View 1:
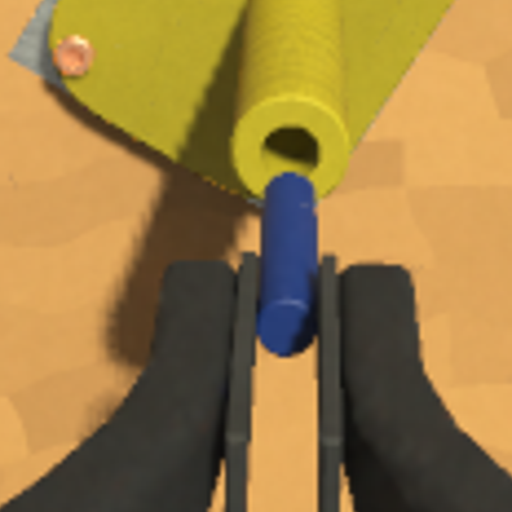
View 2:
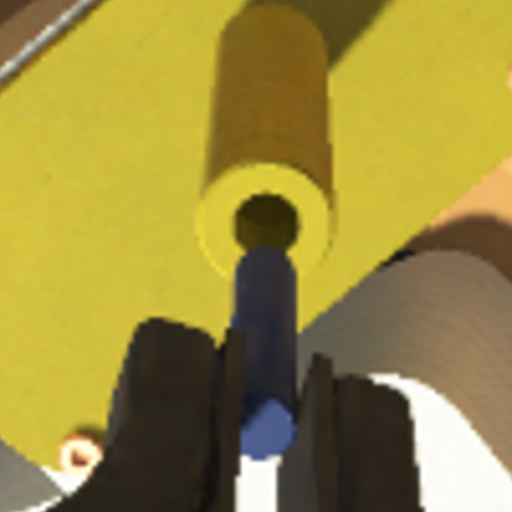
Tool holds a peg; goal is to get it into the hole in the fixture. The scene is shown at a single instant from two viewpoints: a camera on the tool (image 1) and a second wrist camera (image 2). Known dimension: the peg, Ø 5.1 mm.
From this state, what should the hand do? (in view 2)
It's lined up and straight, so guide it straight in.
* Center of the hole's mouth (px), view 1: (290, 153)
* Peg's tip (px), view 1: (289, 196)
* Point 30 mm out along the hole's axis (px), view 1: (287, 283)
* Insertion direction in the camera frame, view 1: [-0.01, -0.19, 0.98]
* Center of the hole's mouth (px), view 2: (266, 225)
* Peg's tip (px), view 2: (265, 274)
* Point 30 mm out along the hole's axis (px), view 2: (262, 377)
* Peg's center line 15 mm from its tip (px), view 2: (263, 352)
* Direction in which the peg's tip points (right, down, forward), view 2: [-0.01, -0.19, 0.98]
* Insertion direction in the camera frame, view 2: [-0.01, -0.19, 0.98]
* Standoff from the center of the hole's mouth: 1.1 cm
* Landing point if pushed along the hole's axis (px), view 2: (266, 225)
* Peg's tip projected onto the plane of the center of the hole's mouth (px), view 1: (290, 153)
